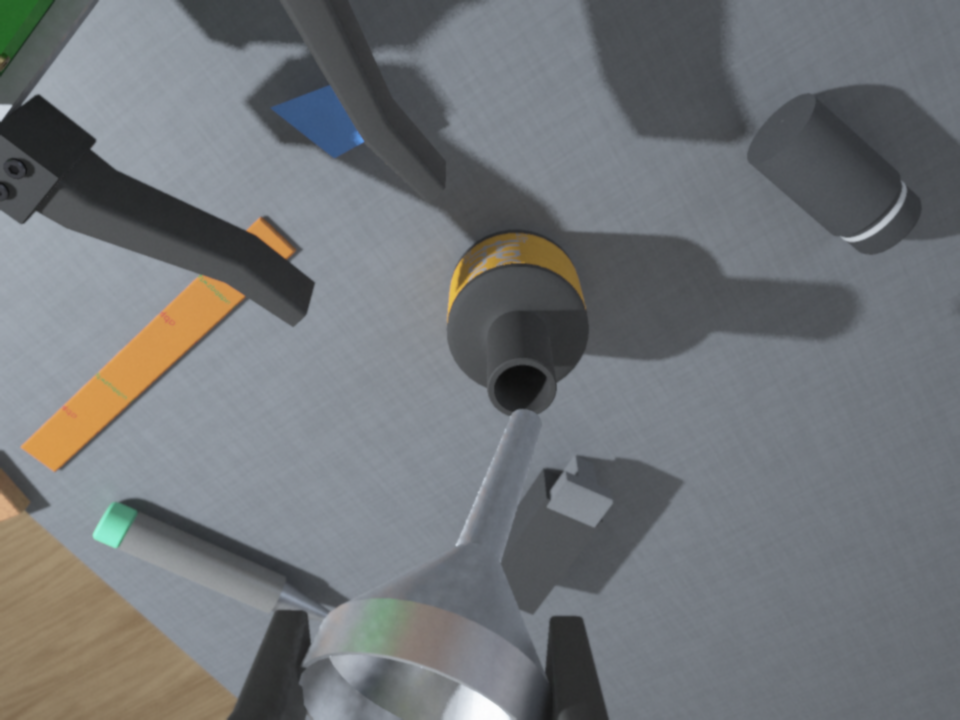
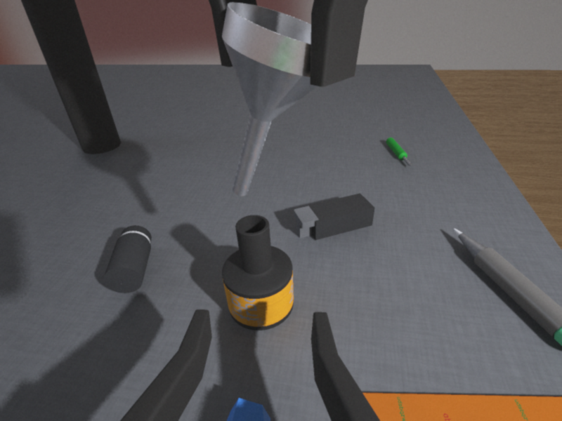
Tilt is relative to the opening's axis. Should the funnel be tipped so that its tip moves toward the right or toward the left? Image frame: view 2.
Its tip should move toward the right.
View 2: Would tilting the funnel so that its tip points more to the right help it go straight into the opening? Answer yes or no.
yes
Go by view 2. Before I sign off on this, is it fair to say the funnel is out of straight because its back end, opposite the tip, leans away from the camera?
No
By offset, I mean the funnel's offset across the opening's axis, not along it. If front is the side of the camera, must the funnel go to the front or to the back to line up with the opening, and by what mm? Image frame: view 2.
To the back, 3.4 mm.
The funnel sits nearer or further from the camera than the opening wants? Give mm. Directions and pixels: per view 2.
Nearer, 3.4 mm.
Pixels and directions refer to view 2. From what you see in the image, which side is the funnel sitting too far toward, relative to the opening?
The left
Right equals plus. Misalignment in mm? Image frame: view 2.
-4.3 mm
